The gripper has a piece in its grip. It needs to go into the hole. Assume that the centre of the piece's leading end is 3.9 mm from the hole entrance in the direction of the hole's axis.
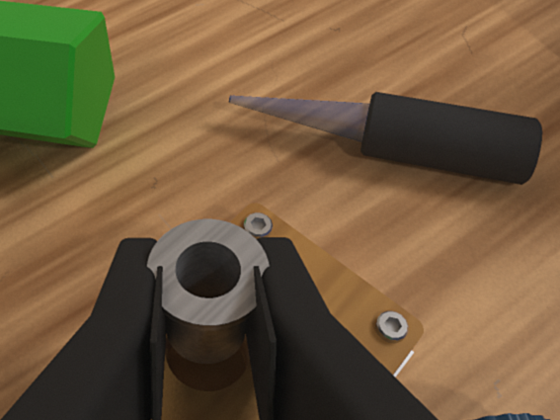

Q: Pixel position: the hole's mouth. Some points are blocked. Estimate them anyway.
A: [207, 349]
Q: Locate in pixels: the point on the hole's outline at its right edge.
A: [249, 354]
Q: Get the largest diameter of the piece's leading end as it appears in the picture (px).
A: 80 px
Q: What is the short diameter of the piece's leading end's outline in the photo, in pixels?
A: 73 px
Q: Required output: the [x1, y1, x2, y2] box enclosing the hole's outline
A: [165, 309, 249, 391]
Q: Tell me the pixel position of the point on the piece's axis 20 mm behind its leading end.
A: [208, 272]
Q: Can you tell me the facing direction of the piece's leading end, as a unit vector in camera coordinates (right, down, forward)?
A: [0.00, 0.64, 0.77]
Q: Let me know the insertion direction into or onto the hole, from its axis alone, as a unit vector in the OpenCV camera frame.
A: [-0.02, 0.60, 0.80]
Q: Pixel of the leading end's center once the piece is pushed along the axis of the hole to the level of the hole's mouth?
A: [205, 333]
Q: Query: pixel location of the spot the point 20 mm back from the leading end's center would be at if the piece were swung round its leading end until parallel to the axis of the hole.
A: [210, 278]
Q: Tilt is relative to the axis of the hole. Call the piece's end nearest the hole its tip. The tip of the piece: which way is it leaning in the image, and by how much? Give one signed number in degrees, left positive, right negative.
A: -2°
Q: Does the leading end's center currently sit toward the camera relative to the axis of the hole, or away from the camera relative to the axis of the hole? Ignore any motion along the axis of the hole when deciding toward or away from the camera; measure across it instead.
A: away
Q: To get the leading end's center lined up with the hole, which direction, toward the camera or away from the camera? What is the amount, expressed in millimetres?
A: toward, 3 mm
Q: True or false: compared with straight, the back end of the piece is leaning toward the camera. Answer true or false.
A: false
